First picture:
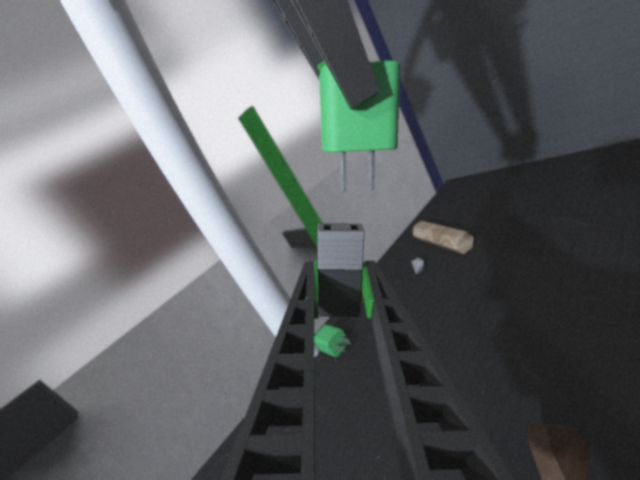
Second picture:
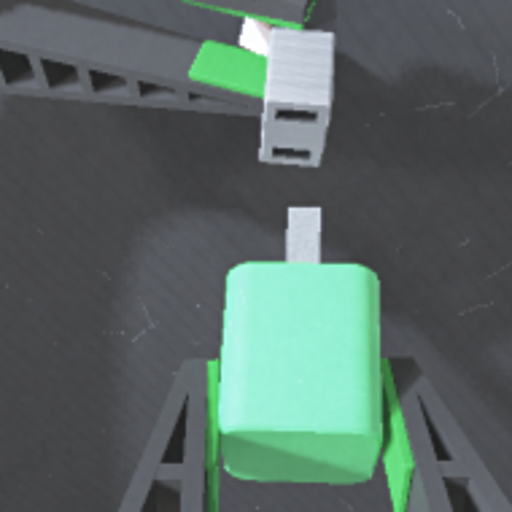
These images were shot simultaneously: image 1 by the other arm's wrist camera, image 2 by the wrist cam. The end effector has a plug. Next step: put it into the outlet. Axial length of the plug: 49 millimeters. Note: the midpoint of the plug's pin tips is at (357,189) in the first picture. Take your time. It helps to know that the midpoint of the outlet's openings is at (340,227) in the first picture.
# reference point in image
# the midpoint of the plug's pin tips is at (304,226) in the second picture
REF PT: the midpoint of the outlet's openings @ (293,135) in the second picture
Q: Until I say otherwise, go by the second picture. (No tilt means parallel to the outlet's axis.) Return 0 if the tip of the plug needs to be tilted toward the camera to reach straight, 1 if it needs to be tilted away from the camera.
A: 0
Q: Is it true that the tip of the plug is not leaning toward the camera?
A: Yes
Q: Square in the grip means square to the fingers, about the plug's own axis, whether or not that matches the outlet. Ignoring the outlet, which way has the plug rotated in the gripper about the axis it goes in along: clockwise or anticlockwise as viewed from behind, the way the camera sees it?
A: anticlockwise
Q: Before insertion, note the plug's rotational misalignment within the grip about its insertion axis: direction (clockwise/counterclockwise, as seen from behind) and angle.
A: Counterclockwise, 4°
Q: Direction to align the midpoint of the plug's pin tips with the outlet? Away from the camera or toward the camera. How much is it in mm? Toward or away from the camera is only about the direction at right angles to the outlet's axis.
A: toward, 8 mm
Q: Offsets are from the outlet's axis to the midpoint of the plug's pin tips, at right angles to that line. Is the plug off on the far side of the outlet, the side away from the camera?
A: Yes
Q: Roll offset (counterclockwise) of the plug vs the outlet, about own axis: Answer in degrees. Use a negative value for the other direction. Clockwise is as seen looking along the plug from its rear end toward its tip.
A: +5
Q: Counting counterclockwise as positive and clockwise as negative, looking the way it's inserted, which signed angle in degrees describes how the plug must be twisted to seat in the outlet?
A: -5°
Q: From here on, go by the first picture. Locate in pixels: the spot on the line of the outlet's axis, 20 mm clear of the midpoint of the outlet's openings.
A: (341,184)
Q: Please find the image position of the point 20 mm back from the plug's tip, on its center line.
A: (357,144)
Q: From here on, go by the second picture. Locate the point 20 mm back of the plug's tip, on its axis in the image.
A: (302,312)
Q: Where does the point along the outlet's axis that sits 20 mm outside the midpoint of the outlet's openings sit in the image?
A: (287,218)
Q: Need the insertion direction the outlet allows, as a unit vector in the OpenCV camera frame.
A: [0.09, -0.90, 0.44]
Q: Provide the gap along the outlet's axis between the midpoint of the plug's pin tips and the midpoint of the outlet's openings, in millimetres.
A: 17 mm
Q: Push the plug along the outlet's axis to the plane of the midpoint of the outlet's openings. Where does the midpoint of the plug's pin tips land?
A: (308,158)
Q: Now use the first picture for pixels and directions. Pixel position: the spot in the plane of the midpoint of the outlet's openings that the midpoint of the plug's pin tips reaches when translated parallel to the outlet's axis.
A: (356,224)
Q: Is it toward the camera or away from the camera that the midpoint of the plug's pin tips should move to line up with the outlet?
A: toward
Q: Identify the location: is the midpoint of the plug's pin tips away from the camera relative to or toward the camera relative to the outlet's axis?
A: away
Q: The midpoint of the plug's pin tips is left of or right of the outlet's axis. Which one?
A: right
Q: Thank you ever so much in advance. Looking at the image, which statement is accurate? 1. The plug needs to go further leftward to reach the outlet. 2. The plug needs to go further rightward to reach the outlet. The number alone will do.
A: 1
